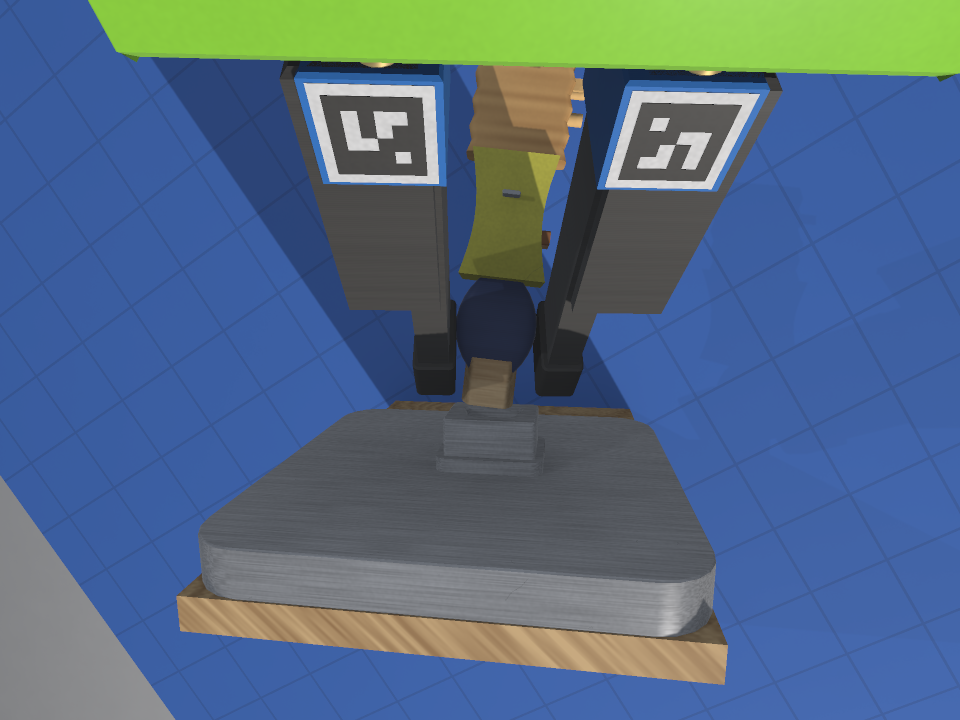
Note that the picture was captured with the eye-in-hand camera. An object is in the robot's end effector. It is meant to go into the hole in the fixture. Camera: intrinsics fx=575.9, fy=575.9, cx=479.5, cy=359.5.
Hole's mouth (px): x=492, y=411
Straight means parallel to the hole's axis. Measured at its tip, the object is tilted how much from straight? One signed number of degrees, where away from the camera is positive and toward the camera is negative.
-8°
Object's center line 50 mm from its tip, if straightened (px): x=486, y=202
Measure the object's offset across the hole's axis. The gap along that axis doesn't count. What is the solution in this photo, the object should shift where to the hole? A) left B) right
B
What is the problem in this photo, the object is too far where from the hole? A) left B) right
A
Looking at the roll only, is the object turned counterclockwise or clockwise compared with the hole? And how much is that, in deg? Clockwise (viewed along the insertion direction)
Counterclockwise, 6°
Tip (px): x=486, y=405
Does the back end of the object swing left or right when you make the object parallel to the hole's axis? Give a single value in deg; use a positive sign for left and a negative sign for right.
+7
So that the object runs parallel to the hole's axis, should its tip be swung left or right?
Right
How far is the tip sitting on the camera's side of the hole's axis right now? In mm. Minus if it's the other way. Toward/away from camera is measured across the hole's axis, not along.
+7.3
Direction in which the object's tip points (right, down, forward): [-0.12, 0.99, 0.04]
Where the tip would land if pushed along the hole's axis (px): x=486, y=419
